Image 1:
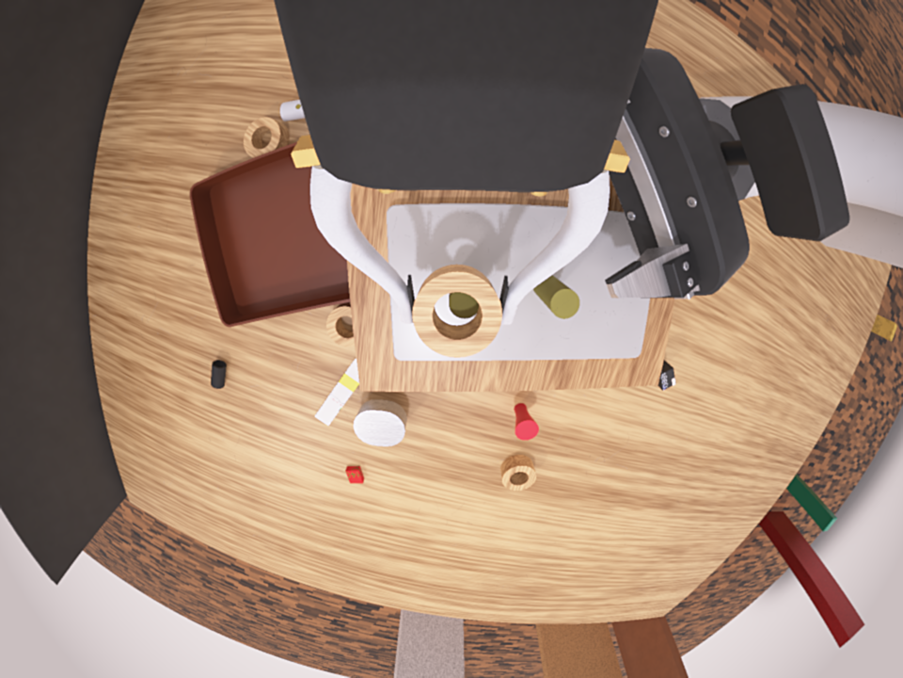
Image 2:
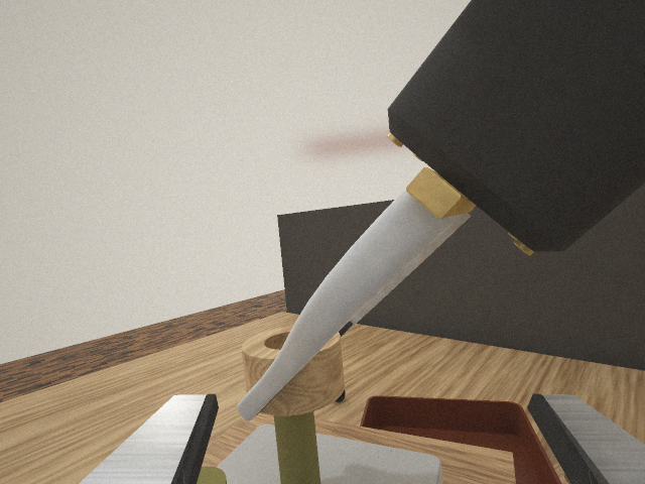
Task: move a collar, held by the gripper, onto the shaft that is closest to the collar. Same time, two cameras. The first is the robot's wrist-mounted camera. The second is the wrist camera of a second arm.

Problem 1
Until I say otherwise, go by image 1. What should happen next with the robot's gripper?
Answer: Move the collar 3.8 mm right. Then slide it straight on.
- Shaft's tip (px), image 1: (464, 303)
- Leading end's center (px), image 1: (456, 303)
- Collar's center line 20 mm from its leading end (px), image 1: (457, 316)
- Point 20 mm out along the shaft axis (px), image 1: (466, 315)
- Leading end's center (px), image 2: (296, 389)
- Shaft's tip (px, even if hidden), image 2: (291, 394)
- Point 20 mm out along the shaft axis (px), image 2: (286, 344)
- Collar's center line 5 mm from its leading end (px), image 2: (295, 377)
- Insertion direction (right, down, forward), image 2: [0.09, 0.99, 0.05]
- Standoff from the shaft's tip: 0.2 mm
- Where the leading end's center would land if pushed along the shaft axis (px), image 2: (296, 389)
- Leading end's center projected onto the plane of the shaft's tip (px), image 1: (456, 303)
